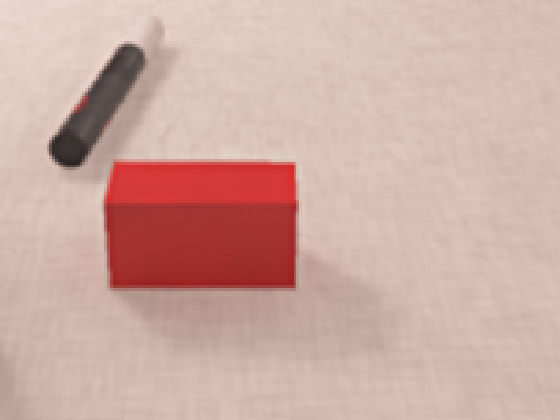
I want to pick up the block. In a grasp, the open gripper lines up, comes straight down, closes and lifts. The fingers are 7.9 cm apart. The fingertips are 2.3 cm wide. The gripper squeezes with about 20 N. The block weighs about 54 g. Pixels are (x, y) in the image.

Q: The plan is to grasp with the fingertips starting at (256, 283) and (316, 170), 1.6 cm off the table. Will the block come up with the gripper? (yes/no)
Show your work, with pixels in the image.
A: Way in: clear.
The fingers overlap it by 1.6 cm from their tips.
Width at the pads: 3.3 cm
Once gripped, the pads press on it about 10° from head-on.
Weight: about 54 g
Center of mass: (203, 224), 2.6 cm horizontally from the middle of where it's gripped
The pads can hold that.
Answer: yes
